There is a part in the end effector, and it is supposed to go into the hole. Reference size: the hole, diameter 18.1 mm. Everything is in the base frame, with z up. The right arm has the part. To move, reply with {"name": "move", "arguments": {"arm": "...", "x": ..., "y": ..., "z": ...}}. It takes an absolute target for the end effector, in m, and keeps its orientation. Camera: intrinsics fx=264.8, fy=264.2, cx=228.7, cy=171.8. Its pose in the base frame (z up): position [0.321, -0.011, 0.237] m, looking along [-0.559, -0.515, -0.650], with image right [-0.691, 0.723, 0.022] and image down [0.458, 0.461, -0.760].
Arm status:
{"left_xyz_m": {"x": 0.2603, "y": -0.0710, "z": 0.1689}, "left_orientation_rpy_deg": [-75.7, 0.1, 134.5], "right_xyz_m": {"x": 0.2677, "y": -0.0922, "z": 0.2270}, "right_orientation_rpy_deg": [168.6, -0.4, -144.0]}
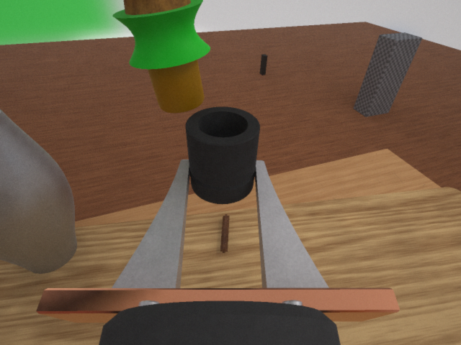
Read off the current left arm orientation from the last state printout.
[-75.7, 0.1, 134.5]
